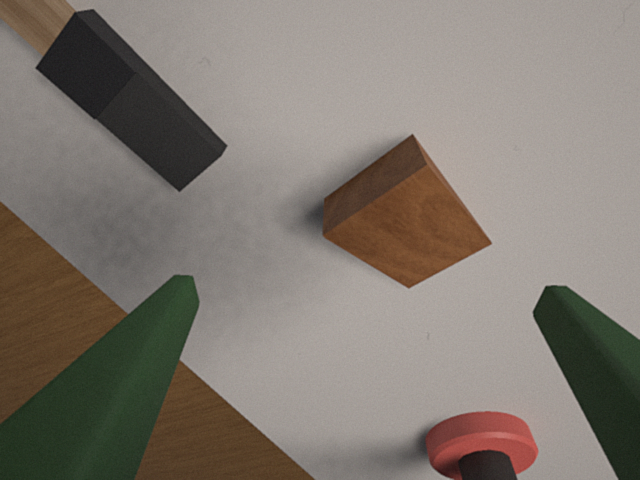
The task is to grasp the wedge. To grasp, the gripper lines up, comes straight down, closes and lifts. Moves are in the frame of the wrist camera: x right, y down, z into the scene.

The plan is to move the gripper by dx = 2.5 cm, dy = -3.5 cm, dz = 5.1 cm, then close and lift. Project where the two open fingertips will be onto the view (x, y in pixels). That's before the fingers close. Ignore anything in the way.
(304, 182) and (525, 187)

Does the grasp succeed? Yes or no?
No

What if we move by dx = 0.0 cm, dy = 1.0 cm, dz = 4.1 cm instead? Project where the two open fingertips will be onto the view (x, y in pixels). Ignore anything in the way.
(234, 300) and (471, 307)

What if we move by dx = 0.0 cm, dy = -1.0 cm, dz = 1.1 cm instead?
(209, 250) and (514, 258)
